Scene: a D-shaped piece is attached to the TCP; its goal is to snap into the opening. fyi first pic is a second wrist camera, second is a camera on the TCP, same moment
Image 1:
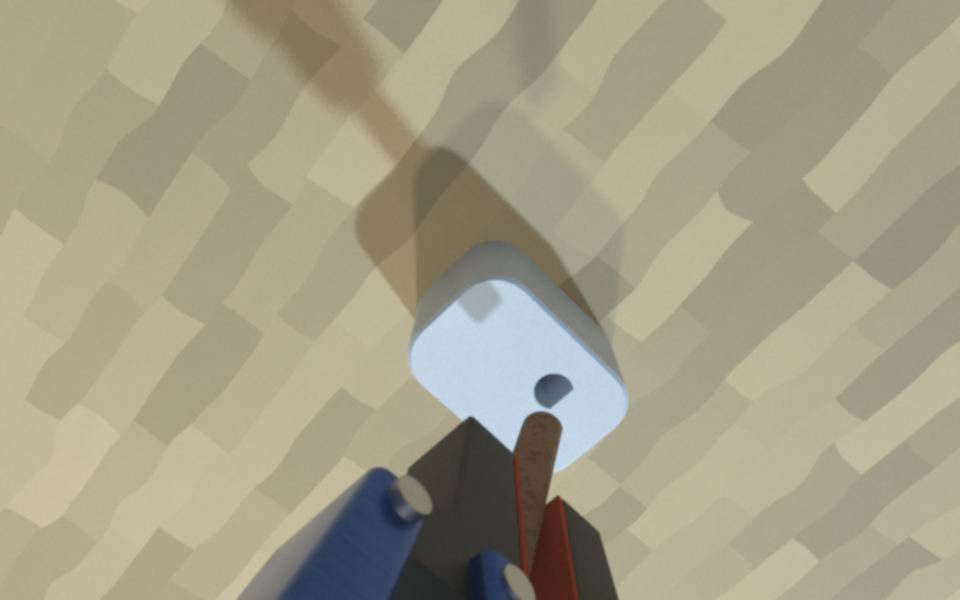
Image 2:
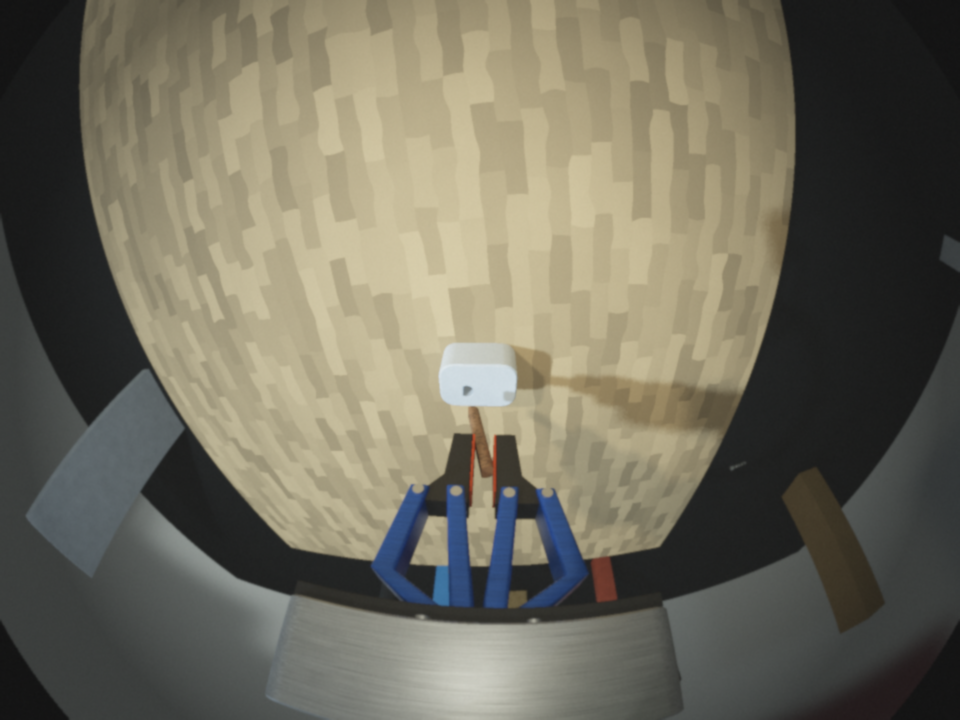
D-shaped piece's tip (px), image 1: (542, 430)
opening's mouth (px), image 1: (553, 391)
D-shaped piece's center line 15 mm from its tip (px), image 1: (530, 469)
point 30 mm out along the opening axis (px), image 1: (567, 474)
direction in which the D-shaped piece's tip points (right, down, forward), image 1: [0.20, -0.28, 0.94]
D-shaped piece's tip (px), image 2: (471, 411)
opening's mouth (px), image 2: (466, 391)
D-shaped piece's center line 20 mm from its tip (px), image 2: (477, 435)
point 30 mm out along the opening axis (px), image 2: (463, 427)
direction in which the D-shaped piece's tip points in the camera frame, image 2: [-0.16, -0.48, 0.86]
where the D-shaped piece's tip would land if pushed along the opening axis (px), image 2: (473, 389)
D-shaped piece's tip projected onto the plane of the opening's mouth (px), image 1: (536, 382)
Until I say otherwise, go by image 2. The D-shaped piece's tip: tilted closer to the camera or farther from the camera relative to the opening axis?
farther
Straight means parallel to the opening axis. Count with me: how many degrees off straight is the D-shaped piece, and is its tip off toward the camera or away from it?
5 degrees, away from the camera.
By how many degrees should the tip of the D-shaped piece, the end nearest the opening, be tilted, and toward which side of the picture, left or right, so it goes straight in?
11° to the right
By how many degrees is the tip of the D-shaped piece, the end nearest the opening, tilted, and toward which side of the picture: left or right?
11° to the left
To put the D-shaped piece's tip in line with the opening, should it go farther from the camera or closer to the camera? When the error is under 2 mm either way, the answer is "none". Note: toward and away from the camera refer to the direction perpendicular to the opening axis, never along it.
none
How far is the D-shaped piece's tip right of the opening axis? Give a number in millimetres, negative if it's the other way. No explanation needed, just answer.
3.8
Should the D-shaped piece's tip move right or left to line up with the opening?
left
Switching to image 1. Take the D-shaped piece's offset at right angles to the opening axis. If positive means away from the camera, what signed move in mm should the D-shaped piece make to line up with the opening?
+2.5 mm
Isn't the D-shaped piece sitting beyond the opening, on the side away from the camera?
No
